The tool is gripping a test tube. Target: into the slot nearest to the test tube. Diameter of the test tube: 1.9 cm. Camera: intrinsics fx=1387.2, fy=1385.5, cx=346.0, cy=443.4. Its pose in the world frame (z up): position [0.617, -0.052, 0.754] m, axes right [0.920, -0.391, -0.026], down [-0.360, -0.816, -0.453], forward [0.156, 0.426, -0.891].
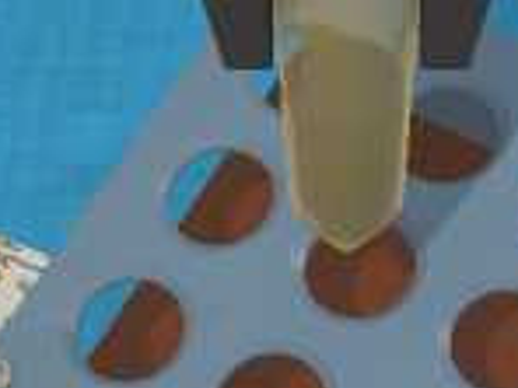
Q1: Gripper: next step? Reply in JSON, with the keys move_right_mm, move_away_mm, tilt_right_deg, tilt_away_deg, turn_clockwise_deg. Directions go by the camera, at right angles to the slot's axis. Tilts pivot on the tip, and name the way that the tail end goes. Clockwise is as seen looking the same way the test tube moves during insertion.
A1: {"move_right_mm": 1.0, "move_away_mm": 0.1, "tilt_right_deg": -7, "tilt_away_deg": 0, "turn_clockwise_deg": 0}
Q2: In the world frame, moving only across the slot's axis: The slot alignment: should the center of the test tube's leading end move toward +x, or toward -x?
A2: +x
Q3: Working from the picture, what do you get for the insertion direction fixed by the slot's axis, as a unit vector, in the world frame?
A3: [0.15, 0.10, -0.98]
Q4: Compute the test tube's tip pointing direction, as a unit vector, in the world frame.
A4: [0.03, 0.12, -0.99]
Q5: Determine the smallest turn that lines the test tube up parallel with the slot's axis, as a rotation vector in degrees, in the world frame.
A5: [-1, -7, -1]
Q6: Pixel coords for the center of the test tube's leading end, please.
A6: [346, 239]
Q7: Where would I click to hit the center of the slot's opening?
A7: [358, 262]
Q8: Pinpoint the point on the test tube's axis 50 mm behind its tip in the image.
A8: [346, 71]
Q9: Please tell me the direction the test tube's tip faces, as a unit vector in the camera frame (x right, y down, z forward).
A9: [0.00, 0.34, 0.94]
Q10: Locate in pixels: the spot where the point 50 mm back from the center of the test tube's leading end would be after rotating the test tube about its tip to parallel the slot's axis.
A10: [303, 82]
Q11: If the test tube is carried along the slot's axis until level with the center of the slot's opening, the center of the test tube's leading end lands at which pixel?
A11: [353, 264]
